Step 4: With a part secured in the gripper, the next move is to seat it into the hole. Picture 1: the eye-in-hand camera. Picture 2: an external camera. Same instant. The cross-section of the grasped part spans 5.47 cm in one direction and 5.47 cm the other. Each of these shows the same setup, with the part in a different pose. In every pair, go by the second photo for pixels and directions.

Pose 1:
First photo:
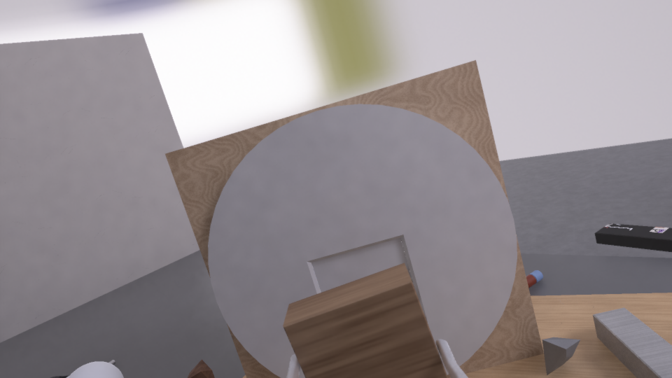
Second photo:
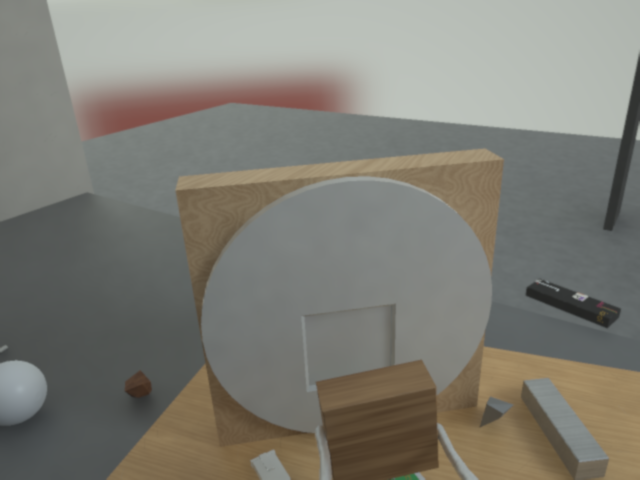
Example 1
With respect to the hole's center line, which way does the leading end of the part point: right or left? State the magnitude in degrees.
0°

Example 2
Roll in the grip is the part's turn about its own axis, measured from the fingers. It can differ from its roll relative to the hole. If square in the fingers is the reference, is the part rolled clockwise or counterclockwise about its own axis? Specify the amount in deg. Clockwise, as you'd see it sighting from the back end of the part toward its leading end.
15° counterclockwise

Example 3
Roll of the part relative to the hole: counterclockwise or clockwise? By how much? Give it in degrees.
5° counterclockwise

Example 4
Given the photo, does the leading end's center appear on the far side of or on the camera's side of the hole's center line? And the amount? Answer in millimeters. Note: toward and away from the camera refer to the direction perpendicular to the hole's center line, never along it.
9.4 mm to the camera's side

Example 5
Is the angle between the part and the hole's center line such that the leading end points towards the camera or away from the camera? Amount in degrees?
0°
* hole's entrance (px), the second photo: [350, 349]
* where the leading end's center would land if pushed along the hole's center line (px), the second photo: [347, 337]
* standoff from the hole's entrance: 65.9 mm

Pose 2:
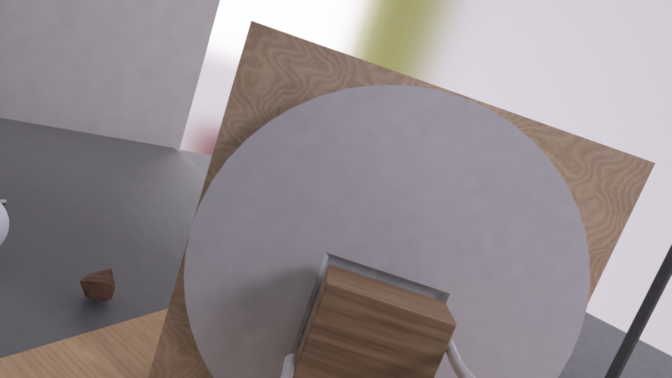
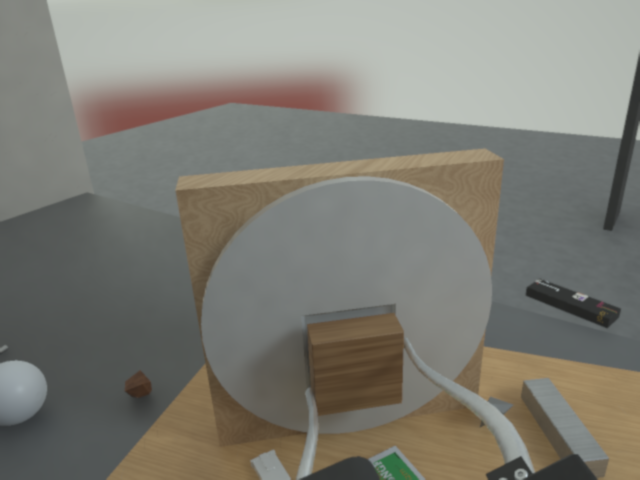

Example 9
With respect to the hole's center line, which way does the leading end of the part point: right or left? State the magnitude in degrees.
0°

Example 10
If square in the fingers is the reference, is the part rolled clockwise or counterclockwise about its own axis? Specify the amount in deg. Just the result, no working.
25° clockwise

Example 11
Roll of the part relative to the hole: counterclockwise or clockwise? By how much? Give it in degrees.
0°

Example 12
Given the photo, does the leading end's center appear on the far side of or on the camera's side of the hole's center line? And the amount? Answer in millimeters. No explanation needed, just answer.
0.1 mm to the camera's side

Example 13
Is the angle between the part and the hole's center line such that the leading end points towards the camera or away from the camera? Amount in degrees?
0°
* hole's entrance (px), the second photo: [350, 349]
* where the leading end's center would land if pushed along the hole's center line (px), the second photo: [350, 348]
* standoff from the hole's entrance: 5.3 mm

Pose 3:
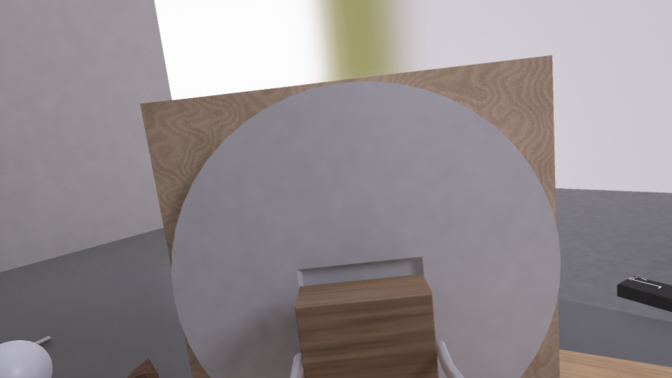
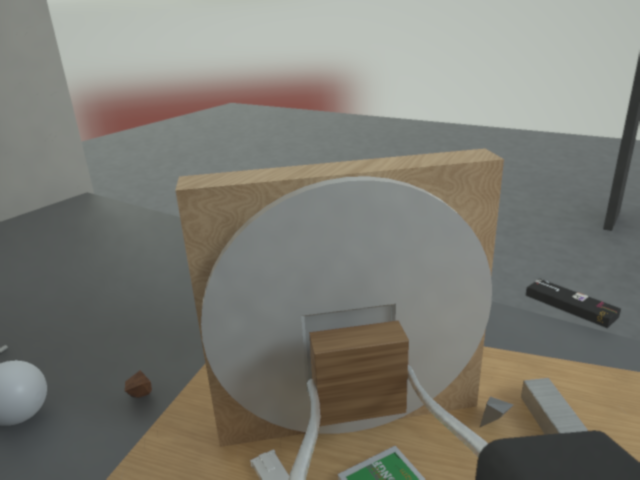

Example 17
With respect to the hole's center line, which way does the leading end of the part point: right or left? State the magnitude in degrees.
0°

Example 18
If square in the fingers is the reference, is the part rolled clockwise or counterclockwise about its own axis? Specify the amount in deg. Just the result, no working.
0°

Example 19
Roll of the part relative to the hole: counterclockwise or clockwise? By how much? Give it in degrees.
0°

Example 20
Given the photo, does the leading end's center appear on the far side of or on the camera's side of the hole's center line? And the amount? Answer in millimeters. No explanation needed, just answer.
0.0 mm

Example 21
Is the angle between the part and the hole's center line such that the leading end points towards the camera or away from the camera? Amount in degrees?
0°
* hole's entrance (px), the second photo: [350, 349]
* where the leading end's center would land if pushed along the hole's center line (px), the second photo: [350, 349]
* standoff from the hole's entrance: 13.9 mm

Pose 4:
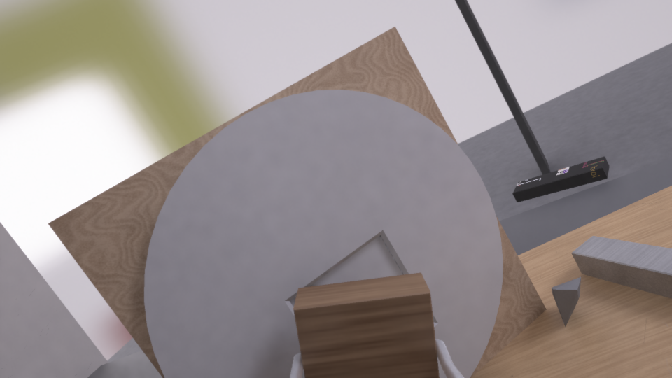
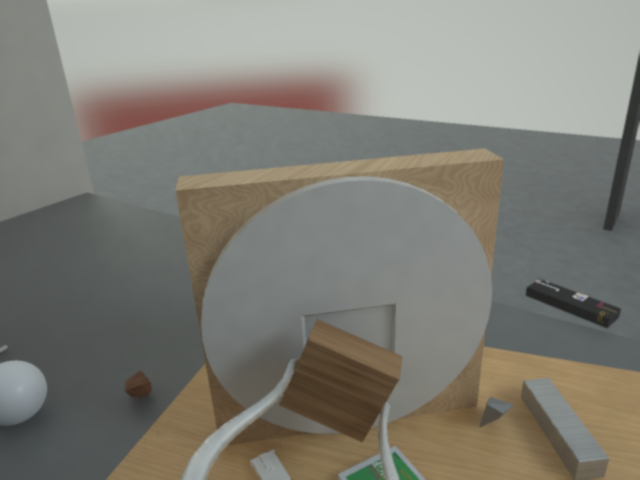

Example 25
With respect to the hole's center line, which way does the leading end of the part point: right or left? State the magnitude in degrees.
21° right

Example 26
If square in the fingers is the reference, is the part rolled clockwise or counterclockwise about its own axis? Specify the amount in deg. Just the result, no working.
1° counterclockwise

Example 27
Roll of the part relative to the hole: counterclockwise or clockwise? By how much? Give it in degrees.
23° clockwise

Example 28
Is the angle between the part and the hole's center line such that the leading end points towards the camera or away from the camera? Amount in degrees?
6° away
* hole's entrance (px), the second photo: [350, 349]
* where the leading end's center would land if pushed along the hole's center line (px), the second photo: [337, 351]
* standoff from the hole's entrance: 19.2 mm

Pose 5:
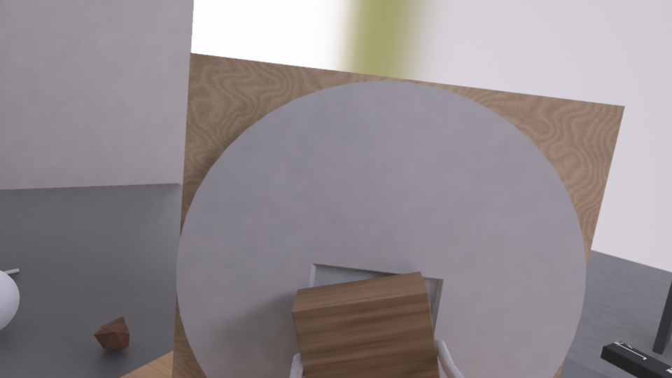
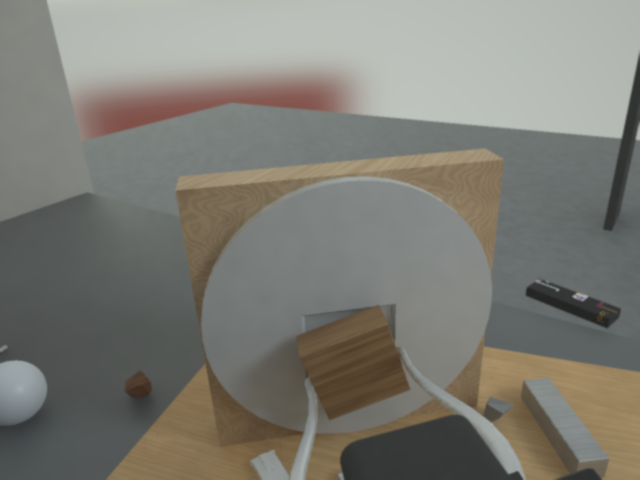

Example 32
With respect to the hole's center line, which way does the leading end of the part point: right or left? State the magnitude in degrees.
1° right

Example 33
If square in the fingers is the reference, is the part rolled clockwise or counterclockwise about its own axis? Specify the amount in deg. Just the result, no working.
3° counterclockwise

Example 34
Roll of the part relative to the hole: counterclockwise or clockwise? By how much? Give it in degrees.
16° counterclockwise

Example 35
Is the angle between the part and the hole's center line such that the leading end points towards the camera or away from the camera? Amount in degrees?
0°
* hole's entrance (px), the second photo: [350, 349]
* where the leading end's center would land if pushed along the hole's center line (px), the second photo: [349, 349]
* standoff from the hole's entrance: 3.8 mm
